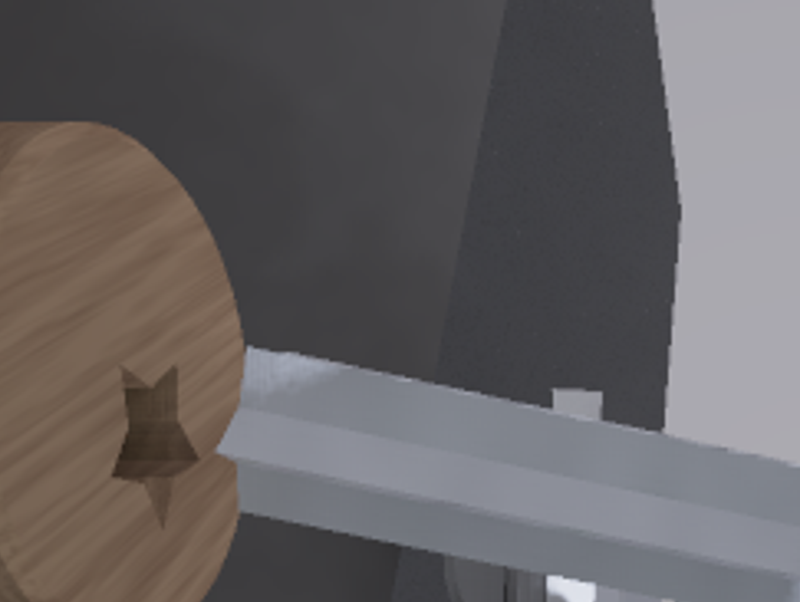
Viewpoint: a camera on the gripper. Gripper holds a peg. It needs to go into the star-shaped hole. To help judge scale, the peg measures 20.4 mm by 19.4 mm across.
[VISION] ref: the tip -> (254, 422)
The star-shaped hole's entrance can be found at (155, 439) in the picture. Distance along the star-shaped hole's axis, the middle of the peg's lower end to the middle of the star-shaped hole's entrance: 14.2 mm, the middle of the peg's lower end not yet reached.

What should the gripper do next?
Tilt the peg's back end 12° toward the top of the picture and 4° toward the viewer, pivoting on its tip. Twist it 3° anticlockwise, as seen from its back end. Move the peg 2.1 mm toward the bottom of the picture and 4.9 mm away from the viewer. Then push it straight in.
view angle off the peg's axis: 71°
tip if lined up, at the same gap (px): (272, 439)
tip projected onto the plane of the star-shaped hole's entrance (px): (133, 421)
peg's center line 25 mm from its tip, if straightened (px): (467, 422)
